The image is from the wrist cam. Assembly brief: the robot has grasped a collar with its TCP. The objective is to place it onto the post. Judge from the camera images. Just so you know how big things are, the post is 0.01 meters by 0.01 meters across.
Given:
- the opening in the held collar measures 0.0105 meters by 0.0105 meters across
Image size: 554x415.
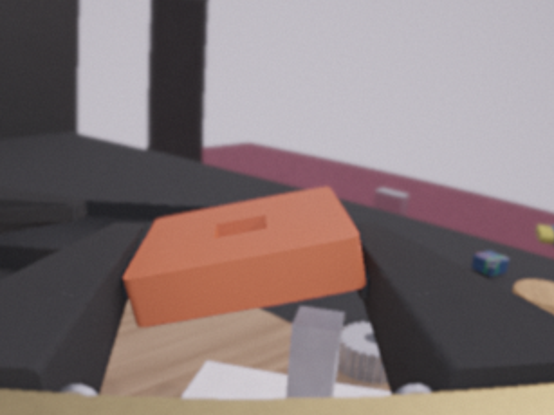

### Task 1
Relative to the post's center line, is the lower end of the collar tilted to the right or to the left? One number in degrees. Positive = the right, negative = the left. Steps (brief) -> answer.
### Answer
Lower end at (249, 269)
10 mm back along its center line: (240, 224)
If it were straight, that would be at (252, 223)
The difference has a component of 11.9 px to the left
At about 4.95 px/mm, that's 11.9 / 4.95 = 2.4 mm
Its tail end leans asin(2.4 / 10) = 14° that way, so its lower end points to the right
Final answer: 14

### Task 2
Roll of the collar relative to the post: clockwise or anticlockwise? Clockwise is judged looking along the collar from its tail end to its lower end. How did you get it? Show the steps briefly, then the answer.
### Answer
Across its lower end, its midline runs from (152, 287) to (349, 251)
Matched to the post, that would run from (159, 277) to (349, 260)
So it's rolled about 15° anticlockwise
Final answer: anticlockwise

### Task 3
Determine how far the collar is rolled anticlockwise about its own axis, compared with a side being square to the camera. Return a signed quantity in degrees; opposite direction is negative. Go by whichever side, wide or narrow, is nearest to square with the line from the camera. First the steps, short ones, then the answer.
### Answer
Across its lower end, its midline runs from (152, 287) to (349, 251)
Square to the camera, that would run from (151, 290) to (347, 249)
So it's rolled about 4° clockwise
Final answer: -4
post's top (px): (318, 318)
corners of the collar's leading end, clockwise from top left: (165, 256), (335, 224), (367, 288), (134, 330)
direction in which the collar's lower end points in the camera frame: [0.20, 0.94, 0.29]

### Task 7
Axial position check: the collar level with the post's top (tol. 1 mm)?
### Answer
no
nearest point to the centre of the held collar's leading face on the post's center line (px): (323, 271)
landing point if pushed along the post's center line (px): (247, 318)
